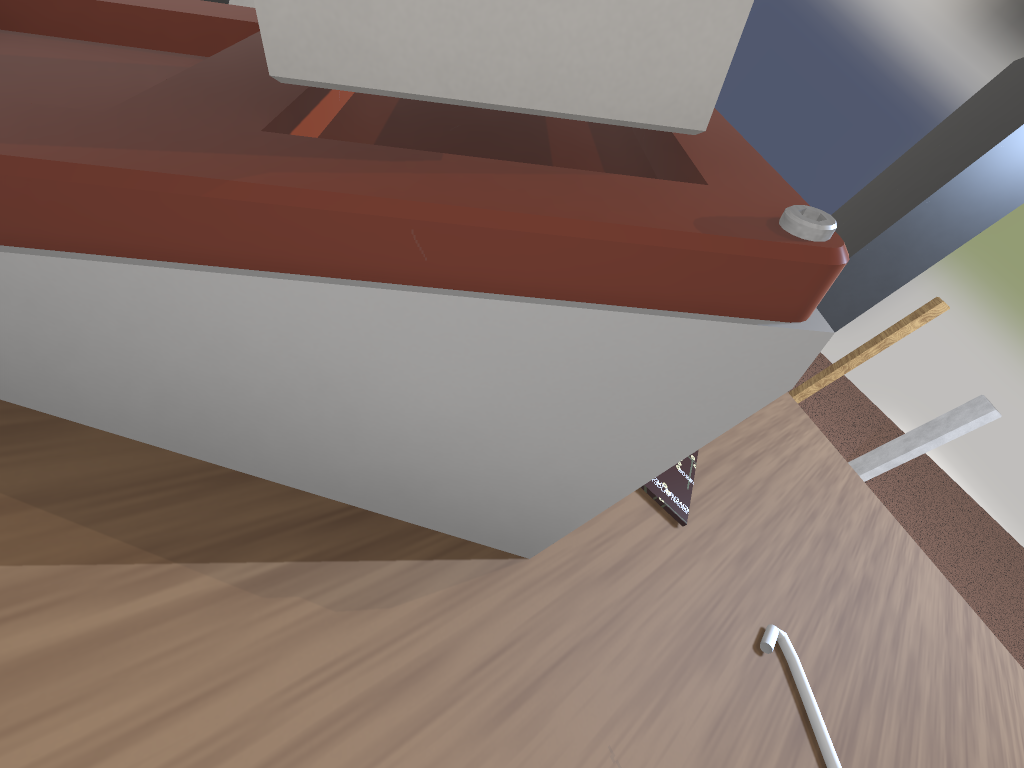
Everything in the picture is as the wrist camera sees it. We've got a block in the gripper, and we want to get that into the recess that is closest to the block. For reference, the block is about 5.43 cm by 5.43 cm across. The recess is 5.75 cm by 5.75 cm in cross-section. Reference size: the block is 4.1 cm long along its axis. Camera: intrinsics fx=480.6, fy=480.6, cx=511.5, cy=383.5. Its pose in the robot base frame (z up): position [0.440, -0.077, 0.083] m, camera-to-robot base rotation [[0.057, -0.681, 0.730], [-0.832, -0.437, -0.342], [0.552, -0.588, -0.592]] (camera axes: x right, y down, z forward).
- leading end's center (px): (499,61)
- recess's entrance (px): (497,95)
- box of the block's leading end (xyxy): [281, 12, 694, 135]
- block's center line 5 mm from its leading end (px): (502,23)
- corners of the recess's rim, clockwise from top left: (260,131), (362,37), (632,74), (708,185)
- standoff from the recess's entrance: 4.7 mm
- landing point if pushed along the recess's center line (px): (496,92)

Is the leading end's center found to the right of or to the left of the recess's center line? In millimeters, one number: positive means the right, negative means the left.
-0.3

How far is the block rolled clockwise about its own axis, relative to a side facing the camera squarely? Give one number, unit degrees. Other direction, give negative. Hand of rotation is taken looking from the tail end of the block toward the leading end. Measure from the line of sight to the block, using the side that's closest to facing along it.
0

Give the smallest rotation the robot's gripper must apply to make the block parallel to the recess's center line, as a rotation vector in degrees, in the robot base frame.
[0, 0, 0]

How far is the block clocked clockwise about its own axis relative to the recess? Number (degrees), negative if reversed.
0

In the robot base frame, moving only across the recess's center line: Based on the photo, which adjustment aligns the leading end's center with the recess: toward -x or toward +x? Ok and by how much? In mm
1.2 mm -x

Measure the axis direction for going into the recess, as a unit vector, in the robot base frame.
[0.03, -0.45, -0.89]

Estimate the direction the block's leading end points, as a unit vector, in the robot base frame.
[0.03, -0.45, -0.89]
